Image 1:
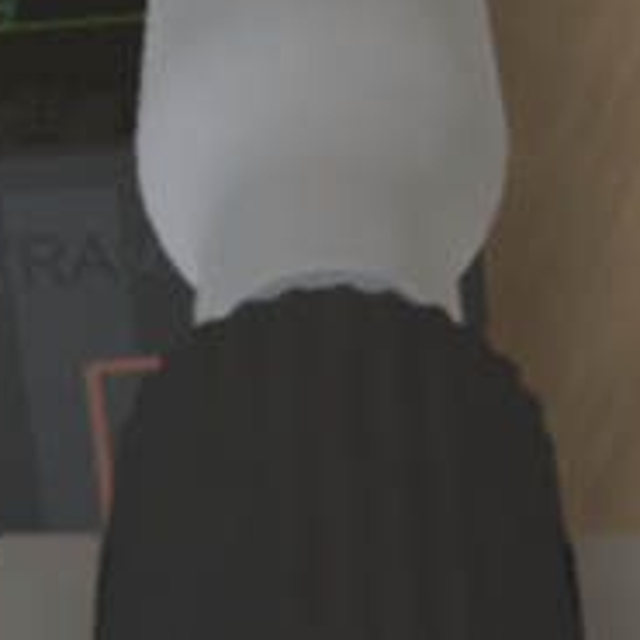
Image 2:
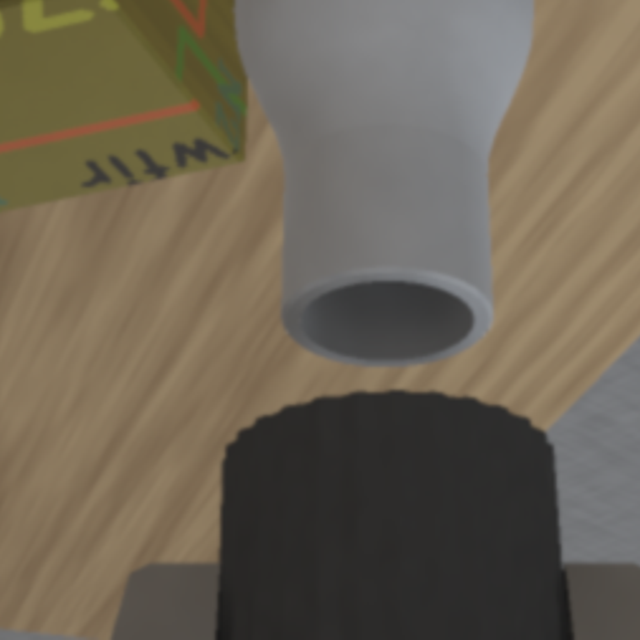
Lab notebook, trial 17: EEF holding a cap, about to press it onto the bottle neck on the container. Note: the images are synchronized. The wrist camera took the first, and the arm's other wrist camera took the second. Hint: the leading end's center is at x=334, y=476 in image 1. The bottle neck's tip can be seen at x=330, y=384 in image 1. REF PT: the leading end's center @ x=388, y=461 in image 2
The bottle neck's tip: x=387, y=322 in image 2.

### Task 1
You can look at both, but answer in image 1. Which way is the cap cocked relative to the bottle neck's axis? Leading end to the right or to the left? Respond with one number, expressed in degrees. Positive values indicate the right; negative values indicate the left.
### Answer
1

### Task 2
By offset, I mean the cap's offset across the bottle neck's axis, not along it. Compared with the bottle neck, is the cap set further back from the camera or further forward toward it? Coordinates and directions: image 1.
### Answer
Further forward

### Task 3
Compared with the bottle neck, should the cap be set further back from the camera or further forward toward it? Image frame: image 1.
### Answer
Further back

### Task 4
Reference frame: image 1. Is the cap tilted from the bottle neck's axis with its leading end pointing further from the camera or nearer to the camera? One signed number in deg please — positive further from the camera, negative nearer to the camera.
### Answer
0
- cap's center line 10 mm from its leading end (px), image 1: x=337, y=616
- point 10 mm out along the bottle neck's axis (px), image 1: x=335, y=508
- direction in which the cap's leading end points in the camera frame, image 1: [-0.01, -0.34, 0.94]
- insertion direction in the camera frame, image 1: [-0.02, -0.34, 0.94]
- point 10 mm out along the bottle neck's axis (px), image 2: x=388, y=472
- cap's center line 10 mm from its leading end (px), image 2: x=391, y=624
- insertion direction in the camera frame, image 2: [-0.01, -0.80, 0.60]
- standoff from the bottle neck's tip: 8.9 mm
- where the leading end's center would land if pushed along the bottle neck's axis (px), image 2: x=387, y=328
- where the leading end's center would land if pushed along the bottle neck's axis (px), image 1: x=330, y=367
